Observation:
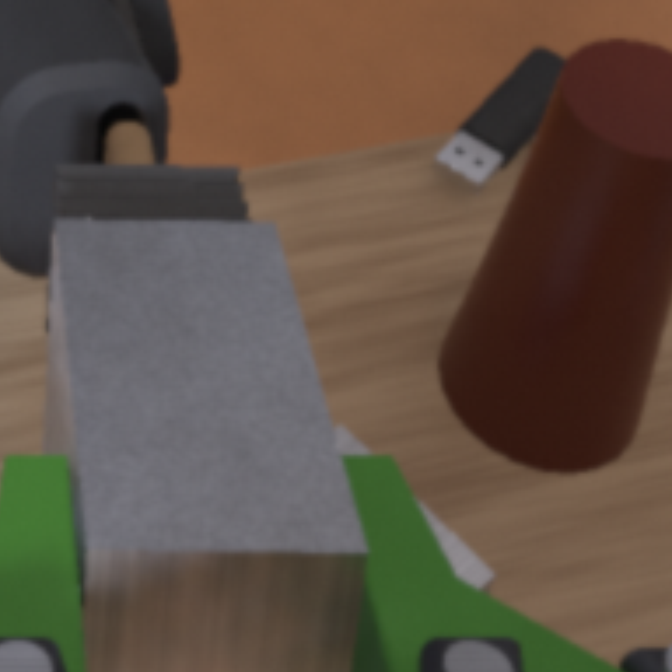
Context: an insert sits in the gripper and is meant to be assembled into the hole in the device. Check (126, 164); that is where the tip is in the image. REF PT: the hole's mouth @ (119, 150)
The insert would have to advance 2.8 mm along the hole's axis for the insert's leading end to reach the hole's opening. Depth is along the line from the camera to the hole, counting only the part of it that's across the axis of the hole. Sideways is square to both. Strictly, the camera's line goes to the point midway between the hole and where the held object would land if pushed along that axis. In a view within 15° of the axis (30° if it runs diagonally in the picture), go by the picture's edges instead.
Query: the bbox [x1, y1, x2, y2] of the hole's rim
[96, 104, 142, 195]
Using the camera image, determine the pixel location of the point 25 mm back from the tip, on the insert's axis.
(151, 315)
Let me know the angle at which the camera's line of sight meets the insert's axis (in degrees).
36
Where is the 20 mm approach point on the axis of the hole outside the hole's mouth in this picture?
(175, 256)
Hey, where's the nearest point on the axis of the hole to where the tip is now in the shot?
(126, 163)
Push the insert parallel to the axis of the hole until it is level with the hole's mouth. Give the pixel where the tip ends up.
(118, 150)
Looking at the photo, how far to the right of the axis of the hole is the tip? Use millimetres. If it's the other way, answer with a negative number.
0
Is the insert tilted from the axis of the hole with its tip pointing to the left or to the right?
Right
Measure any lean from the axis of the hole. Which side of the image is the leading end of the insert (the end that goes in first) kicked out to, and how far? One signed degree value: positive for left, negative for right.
-11°
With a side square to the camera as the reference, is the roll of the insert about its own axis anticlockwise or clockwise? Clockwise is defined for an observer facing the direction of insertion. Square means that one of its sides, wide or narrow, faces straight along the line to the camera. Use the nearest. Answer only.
Clockwise
